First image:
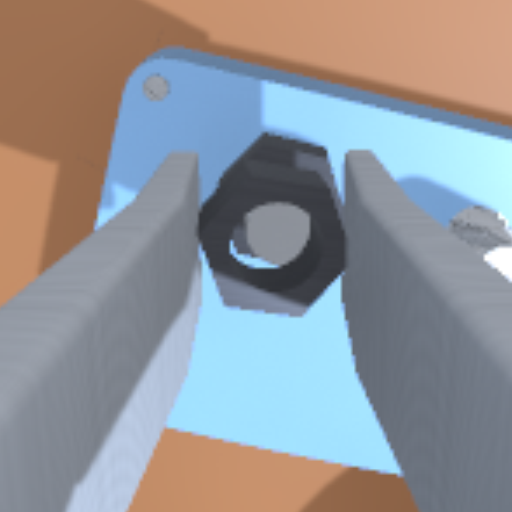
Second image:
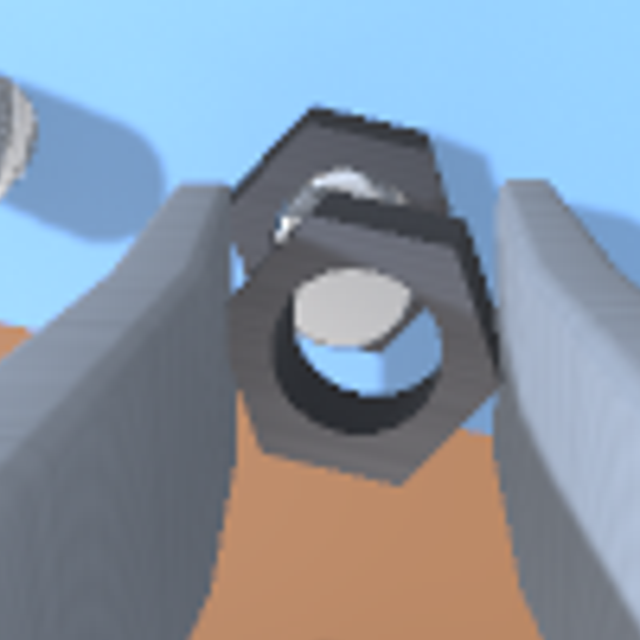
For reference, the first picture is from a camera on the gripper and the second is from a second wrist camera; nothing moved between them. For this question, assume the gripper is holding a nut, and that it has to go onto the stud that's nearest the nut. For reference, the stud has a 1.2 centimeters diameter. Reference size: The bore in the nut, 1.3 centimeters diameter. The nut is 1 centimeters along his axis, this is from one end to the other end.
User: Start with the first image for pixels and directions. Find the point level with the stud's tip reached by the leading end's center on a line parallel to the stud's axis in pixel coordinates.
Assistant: (267, 219)

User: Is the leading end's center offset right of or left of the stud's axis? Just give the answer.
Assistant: left

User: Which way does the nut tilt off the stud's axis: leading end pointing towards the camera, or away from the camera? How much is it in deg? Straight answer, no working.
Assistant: 1° towards

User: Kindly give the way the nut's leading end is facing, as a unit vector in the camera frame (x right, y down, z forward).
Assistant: [-0.15, -0.22, 0.96]

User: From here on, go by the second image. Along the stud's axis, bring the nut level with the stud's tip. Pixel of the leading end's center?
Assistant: (373, 303)

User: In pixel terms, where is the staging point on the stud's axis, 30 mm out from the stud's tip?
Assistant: (339, 401)

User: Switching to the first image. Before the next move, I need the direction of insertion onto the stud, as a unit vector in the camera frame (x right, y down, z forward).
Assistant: [-0.01, -0.21, 0.98]

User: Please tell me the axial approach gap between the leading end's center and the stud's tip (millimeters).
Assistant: 4.1

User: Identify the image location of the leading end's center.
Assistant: (266, 227)

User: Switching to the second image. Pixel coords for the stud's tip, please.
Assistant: (343, 283)

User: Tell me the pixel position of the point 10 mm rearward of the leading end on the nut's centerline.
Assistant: (356, 352)

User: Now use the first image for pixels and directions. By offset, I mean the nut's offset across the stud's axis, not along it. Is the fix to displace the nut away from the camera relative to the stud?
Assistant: Yes

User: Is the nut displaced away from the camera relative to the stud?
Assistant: No

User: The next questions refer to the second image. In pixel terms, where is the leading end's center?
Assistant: (373, 317)

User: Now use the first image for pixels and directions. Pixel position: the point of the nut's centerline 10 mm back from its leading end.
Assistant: (276, 247)

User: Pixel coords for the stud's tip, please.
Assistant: (283, 230)

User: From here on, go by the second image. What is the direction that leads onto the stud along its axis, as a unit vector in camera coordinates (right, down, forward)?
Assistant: [-0.01, -0.22, 0.98]

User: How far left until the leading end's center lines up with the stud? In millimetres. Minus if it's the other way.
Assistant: 2.4

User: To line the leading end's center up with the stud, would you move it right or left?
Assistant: left
